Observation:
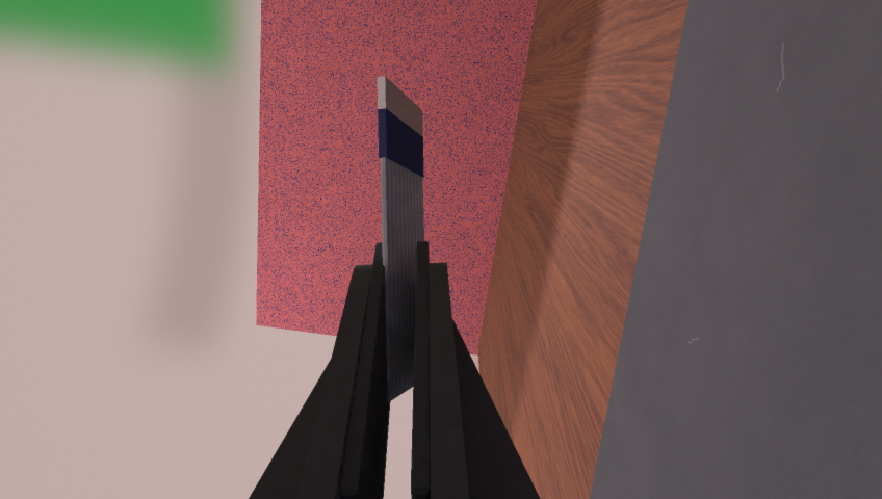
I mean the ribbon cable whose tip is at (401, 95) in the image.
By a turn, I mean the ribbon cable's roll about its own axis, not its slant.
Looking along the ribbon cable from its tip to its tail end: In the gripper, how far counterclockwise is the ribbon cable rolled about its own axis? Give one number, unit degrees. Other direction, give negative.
-18
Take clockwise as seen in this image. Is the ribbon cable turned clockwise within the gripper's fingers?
No
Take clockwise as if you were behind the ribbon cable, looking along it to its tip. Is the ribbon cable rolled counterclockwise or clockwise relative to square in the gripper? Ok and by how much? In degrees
Counterclockwise, 18°
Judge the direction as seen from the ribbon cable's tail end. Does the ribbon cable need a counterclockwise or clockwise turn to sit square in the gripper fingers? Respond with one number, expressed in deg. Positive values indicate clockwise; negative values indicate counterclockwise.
18
